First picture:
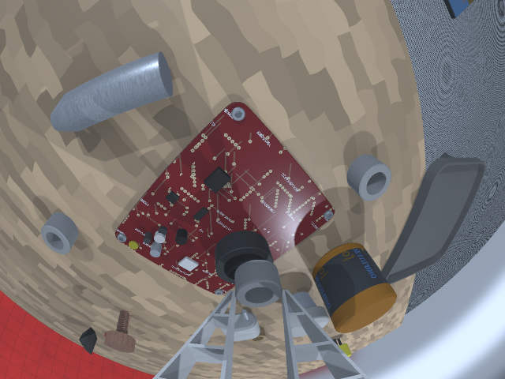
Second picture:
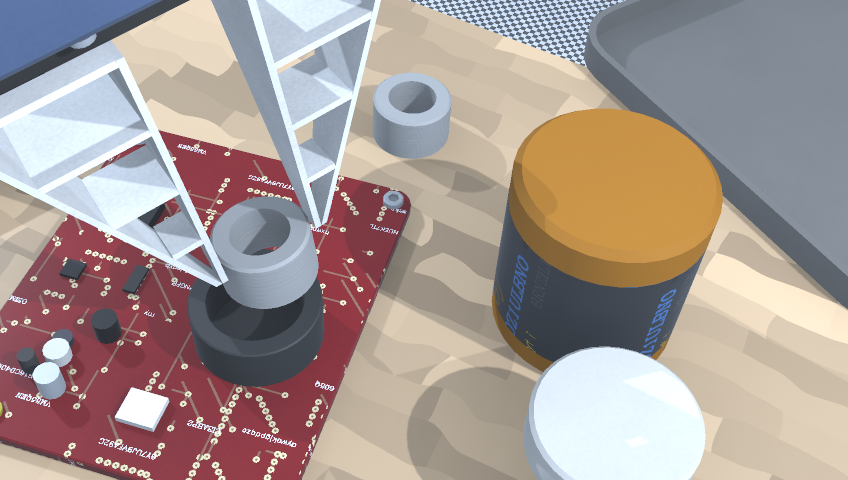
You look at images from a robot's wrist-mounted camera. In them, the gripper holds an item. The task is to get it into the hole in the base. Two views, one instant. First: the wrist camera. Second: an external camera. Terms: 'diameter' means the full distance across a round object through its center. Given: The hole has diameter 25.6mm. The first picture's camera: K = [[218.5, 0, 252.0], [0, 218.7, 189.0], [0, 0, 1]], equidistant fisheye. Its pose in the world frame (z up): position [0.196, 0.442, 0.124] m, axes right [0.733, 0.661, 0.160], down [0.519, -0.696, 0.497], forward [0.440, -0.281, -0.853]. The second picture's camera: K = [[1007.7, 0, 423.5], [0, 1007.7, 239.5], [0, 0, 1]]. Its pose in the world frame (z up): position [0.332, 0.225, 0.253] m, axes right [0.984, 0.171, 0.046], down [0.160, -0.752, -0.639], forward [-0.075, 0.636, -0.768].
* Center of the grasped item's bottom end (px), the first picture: (256, 274)
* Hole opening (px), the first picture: (244, 268)
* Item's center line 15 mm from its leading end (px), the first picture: (259, 295)
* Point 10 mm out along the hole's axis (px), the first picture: (247, 281)
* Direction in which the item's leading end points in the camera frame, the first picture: [-0.08, -0.45, 0.89]
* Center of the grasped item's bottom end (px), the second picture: (270, 269)
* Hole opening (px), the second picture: (255, 299)
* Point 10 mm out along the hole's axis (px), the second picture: (251, 276)
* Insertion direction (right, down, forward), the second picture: [-0.05, 0.64, 0.77]
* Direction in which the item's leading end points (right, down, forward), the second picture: [0.06, 0.64, 0.76]
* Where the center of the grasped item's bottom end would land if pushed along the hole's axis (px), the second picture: (272, 286)
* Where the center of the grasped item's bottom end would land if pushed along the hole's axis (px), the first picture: (254, 265)
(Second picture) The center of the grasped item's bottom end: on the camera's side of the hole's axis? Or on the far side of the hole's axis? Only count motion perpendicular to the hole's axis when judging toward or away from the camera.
Far side
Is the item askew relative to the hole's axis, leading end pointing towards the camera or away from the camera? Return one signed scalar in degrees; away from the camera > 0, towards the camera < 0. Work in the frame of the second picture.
-2
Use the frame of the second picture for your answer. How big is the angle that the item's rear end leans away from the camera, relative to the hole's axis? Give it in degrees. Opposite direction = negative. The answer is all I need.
2
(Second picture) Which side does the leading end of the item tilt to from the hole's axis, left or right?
Right
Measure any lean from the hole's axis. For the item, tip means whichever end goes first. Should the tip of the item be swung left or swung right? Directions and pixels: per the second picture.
It should be swung left.
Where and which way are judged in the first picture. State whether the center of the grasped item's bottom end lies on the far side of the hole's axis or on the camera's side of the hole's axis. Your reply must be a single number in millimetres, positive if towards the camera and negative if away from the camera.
0.8
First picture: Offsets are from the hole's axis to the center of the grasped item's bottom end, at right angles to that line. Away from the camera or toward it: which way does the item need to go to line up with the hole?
away
